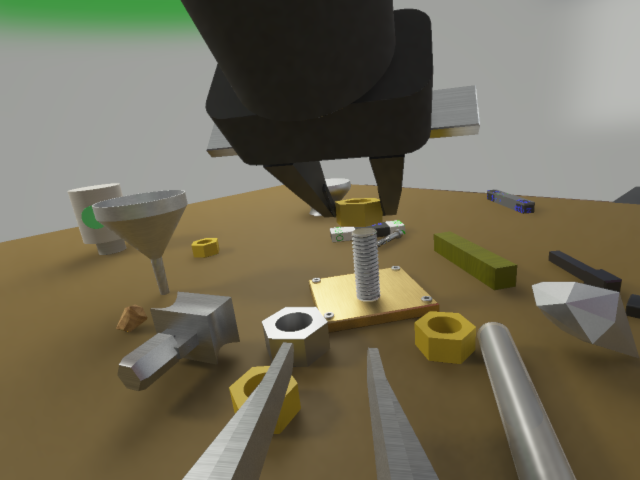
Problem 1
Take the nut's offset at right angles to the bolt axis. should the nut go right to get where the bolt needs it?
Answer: yes
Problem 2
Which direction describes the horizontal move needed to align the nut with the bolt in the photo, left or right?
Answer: Right
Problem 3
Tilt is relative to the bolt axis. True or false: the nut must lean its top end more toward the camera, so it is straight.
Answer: True
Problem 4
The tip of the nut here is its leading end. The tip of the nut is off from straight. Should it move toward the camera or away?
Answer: away
